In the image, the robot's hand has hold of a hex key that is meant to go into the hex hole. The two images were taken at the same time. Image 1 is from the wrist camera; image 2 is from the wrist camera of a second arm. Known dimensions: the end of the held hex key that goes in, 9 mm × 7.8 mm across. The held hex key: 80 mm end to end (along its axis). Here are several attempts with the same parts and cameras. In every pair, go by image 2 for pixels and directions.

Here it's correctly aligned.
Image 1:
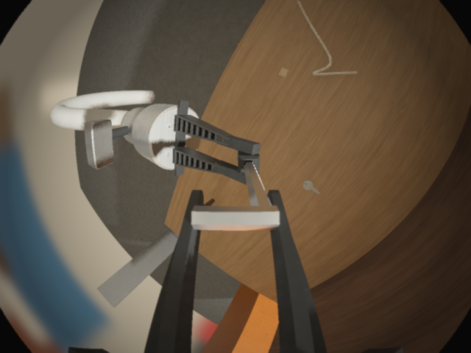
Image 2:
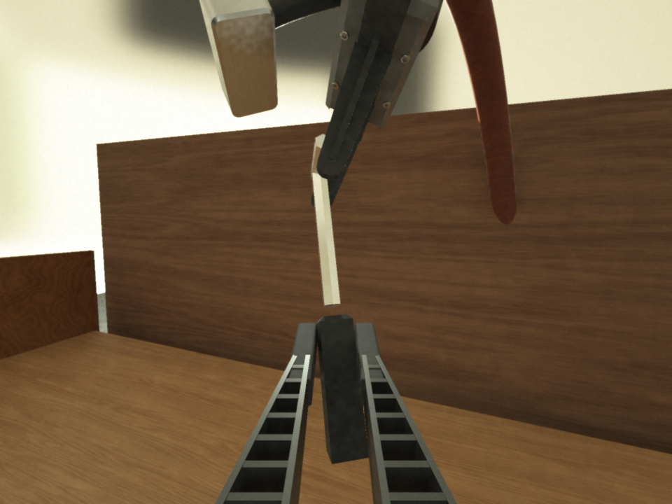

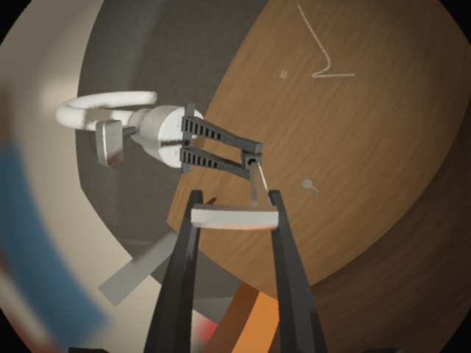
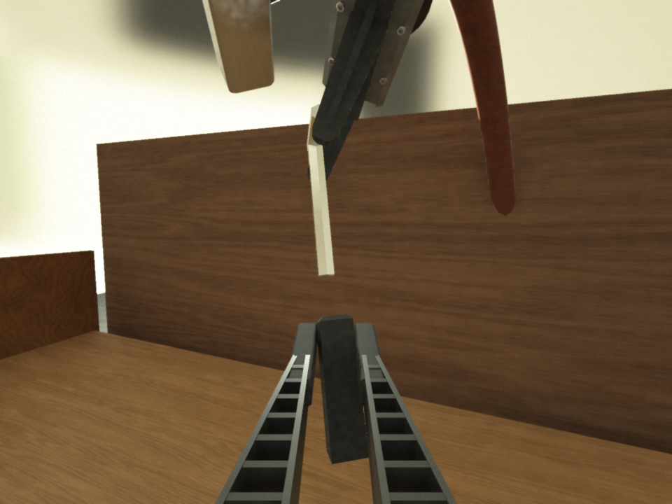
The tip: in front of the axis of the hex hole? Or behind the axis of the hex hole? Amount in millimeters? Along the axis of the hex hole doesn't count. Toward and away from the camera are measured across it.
In front, 0.2 mm

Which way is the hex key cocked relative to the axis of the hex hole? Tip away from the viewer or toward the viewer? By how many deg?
Away, 3.5 degrees

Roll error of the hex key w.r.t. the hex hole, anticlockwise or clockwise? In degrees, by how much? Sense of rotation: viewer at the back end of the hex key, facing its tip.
0.0 degrees

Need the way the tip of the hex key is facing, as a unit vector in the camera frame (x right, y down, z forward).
[0.09, 0.97, -0.22]

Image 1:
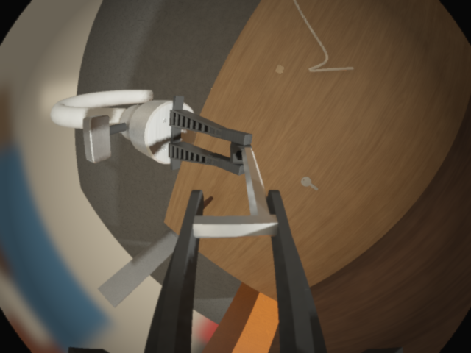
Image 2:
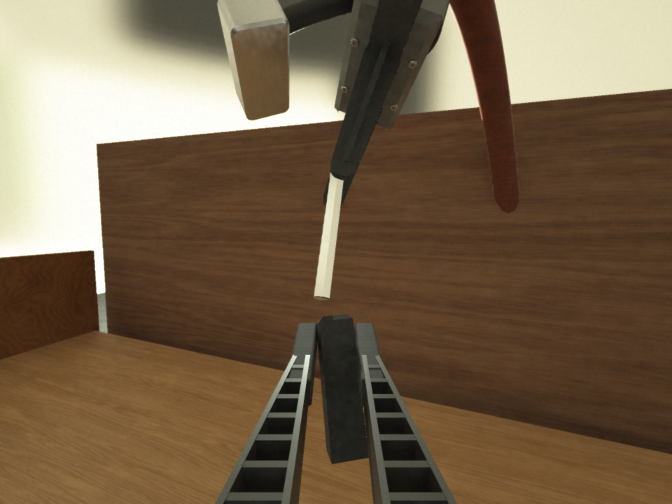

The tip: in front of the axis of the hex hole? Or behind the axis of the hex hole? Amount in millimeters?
Behind, 4.3 mm

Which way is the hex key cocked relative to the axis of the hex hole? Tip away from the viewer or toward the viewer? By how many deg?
Toward, 3.0 degrees

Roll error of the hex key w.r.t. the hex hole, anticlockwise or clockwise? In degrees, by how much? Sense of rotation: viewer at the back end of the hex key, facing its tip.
Clockwise, 0.5 degrees

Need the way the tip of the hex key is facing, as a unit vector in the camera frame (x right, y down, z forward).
[-0.11, 0.94, -0.33]

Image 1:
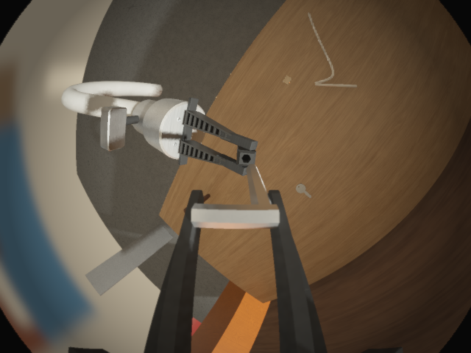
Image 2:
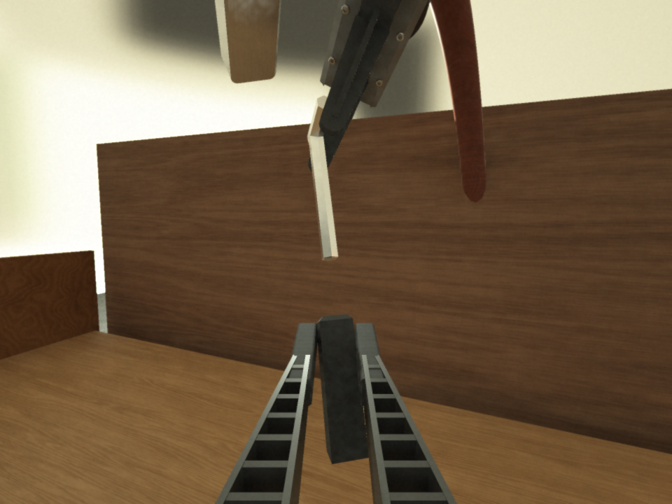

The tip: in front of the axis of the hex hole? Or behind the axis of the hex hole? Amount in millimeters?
Behind, 3.3 mm

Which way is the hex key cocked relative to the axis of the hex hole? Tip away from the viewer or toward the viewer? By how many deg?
Away, 1.5 degrees

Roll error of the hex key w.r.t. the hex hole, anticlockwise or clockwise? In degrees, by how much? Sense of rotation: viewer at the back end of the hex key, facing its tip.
Anticlockwise, 5.4 degrees

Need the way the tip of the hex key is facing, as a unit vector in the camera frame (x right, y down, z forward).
[0.12, 0.96, -0.25]
